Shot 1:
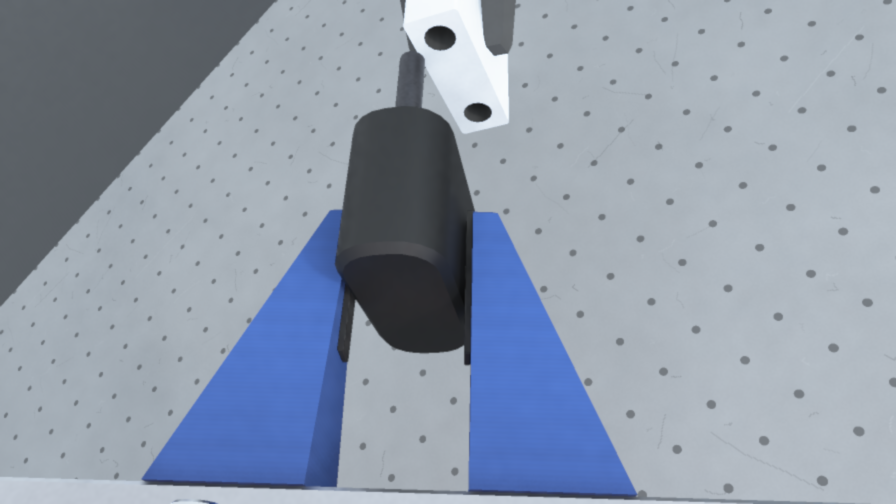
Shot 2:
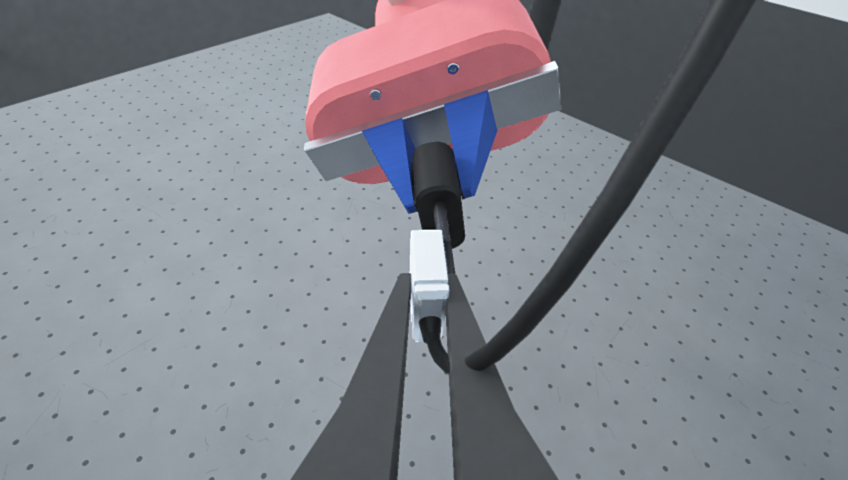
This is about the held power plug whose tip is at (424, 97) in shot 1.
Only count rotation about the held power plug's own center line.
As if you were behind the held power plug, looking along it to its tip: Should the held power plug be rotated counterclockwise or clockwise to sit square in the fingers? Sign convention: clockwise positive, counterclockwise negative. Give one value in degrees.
10
